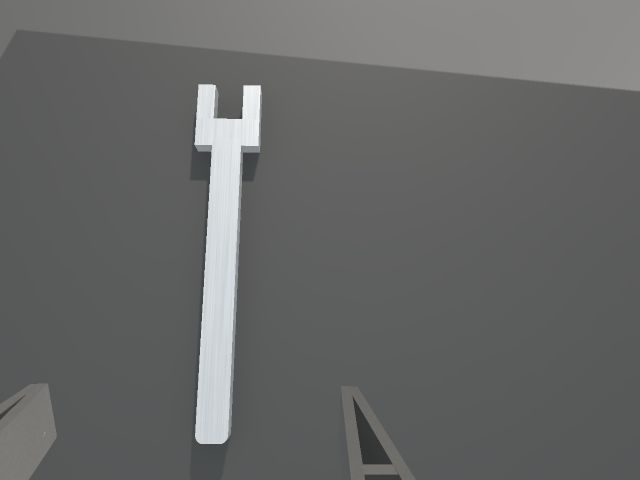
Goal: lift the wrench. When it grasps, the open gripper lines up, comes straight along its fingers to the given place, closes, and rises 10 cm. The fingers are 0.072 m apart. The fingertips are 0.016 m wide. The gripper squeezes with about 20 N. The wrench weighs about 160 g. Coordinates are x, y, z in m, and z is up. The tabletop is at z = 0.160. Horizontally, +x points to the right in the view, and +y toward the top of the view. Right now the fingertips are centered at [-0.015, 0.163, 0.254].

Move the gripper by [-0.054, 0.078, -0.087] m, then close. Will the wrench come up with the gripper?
No

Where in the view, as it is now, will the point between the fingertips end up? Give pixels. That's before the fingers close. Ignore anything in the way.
[128, 209]

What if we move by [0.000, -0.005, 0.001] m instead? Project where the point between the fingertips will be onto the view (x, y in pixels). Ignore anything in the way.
[194, 433]

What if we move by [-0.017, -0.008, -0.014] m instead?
[143, 434]

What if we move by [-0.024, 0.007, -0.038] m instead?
[151, 374]

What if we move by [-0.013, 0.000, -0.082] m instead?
[209, 385]

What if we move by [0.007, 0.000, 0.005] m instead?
[221, 414]
